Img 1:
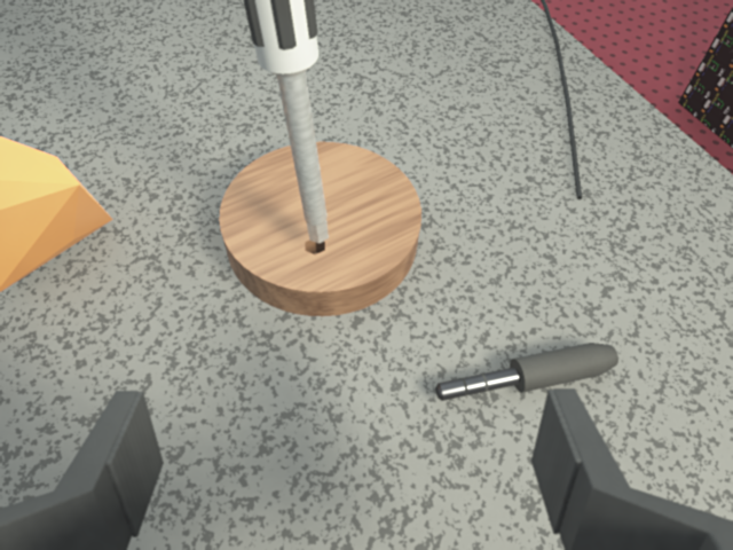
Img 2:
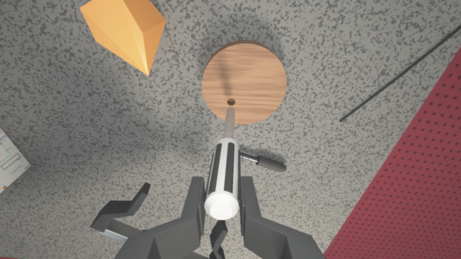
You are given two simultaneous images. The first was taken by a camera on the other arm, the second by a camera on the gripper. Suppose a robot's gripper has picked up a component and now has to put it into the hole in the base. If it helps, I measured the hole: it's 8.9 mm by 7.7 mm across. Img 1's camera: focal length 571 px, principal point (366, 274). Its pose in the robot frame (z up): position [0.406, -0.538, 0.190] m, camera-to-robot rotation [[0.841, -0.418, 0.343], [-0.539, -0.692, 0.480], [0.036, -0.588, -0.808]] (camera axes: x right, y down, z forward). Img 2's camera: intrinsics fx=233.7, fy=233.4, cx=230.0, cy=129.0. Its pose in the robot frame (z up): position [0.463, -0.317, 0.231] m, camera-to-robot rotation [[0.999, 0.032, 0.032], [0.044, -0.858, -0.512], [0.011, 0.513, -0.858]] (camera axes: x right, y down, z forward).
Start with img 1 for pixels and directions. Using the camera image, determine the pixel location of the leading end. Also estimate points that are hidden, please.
(319, 236)

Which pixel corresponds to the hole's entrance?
(315, 246)

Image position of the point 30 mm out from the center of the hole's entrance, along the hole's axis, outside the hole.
(312, 191)

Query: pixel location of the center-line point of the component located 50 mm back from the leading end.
(299, 124)

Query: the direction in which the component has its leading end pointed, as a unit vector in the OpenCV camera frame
[0.05, 0.62, 0.78]

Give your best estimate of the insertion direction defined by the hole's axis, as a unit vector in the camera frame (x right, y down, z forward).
[-0.04, 0.59, 0.81]

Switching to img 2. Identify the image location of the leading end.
(230, 110)

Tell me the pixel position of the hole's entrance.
(231, 102)

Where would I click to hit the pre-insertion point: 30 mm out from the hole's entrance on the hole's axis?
(231, 116)

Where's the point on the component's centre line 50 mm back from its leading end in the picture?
(228, 133)

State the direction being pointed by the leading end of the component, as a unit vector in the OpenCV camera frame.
[0.04, -0.44, 0.90]

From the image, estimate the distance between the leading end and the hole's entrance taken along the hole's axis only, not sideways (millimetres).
10.3 mm

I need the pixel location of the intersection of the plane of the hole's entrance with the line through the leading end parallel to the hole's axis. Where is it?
(230, 105)

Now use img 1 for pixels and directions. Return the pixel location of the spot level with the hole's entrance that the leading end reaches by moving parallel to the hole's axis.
(319, 253)

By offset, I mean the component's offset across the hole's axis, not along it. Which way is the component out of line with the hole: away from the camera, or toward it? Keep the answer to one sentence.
It is out of line toward the camera.

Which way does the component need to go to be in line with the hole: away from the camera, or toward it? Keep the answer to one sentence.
It needs to go away from the camera.

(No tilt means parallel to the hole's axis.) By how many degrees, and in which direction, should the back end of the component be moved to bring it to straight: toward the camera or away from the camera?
3°, toward the camera

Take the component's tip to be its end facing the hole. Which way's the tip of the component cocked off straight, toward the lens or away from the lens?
Toward

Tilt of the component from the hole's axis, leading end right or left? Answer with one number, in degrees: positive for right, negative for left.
5

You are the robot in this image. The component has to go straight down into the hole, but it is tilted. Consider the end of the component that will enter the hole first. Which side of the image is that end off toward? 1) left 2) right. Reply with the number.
2

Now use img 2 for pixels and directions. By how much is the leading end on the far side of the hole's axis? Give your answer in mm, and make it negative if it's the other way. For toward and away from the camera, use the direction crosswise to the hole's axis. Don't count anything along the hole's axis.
4.0

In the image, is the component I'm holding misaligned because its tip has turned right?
Yes

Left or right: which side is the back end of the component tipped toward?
Left
